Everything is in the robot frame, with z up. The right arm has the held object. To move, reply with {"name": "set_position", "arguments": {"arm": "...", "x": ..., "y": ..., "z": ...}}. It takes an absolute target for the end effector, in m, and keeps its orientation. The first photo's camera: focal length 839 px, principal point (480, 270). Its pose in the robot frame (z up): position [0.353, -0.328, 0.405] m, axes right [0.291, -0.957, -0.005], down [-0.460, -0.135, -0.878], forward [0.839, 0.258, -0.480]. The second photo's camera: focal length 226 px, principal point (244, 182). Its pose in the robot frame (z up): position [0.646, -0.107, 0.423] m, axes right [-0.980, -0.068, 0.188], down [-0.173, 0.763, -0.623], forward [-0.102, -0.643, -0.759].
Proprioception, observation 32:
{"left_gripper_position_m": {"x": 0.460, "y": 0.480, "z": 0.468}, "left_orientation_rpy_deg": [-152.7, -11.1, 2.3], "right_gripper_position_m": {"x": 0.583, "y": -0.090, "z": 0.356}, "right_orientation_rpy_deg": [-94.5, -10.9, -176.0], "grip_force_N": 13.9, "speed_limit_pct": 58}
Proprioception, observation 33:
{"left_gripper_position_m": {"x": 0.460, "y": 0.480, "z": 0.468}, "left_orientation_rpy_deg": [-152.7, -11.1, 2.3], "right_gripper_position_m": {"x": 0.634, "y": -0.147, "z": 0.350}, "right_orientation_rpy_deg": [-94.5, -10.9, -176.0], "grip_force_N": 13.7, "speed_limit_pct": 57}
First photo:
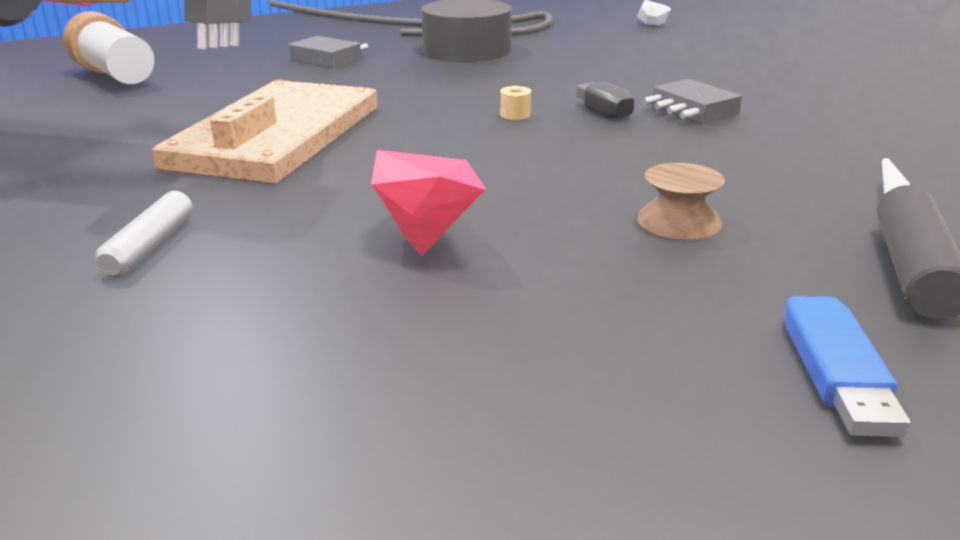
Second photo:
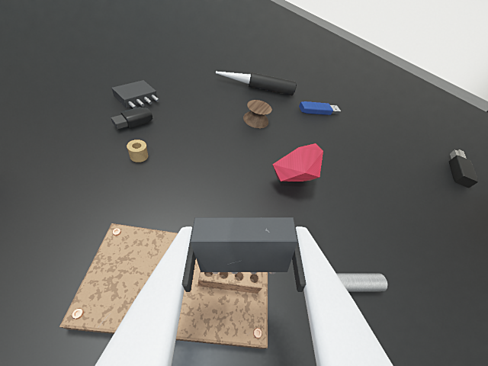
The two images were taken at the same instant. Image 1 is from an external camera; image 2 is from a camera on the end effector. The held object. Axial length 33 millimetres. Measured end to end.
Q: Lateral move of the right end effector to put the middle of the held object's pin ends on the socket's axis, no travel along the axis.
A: {"name": "set_position", "arguments": {"arm": "right", "x": 0.636, "y": -0.152, "z": 0.350}}
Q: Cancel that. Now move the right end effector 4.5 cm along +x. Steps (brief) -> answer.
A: Now at {"x": 0.634, "y": -0.147, "z": 0.350}
Move by {"x": 0.045, "y": 0.000, "z": 0.000}
x: 0.634 + 0.045 = 0.679
y: -0.147 + 0.000 = -0.147
z: 0.350 + 0.000 = 0.350
So: {"name": "set_position", "arguments": {"arm": "right", "x": 0.679, "y": -0.147, "z": 0.350}}
